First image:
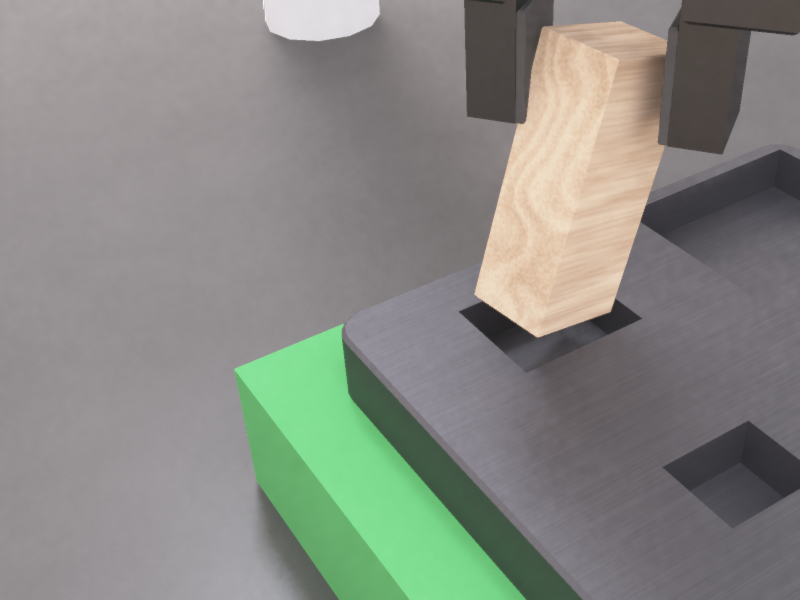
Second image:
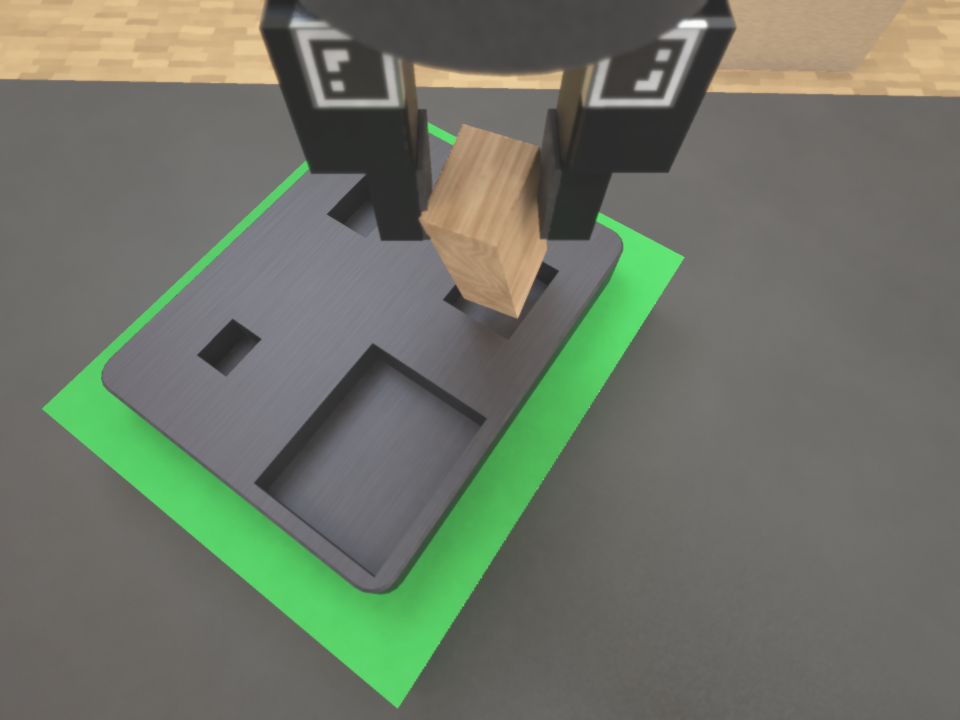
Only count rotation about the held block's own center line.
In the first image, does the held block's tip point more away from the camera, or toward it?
Away
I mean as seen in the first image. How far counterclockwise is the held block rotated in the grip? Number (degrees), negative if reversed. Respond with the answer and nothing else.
-24
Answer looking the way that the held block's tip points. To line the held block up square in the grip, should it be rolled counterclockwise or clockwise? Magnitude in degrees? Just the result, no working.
Counterclockwise, 24 degrees
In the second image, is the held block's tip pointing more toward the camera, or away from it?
Away
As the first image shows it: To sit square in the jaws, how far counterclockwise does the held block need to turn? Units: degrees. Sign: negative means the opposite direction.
24
